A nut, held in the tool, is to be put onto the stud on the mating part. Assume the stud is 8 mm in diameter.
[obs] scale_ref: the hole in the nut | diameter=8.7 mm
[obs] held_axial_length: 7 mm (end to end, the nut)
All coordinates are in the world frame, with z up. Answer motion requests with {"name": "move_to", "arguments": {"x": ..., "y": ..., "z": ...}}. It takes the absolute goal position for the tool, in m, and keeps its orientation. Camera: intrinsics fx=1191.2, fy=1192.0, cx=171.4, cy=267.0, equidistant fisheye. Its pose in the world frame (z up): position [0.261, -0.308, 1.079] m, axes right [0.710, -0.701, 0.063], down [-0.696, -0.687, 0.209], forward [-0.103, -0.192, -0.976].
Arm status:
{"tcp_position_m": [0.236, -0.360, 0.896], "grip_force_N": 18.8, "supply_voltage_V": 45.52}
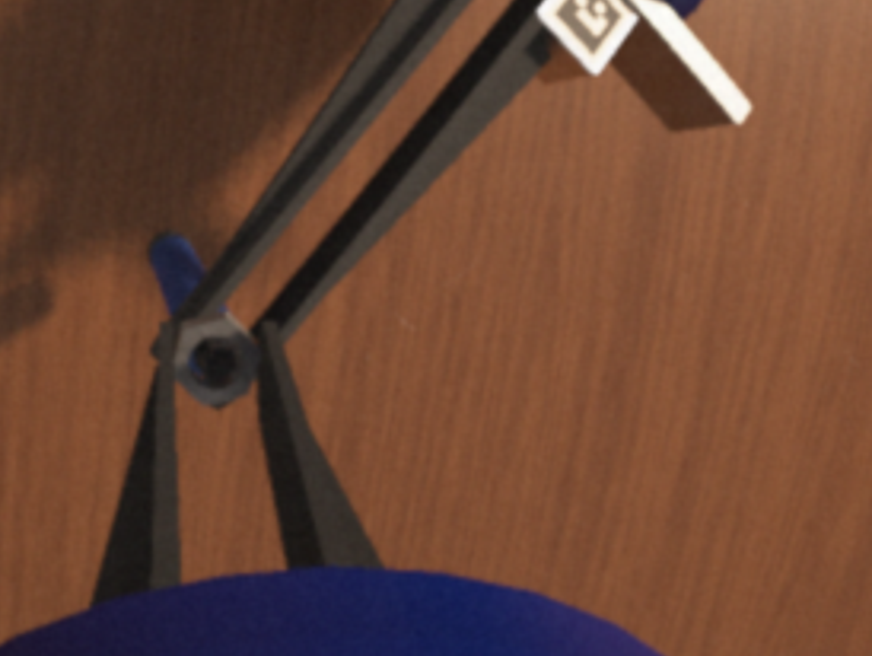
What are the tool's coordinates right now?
[0.236, -0.360, 0.896]
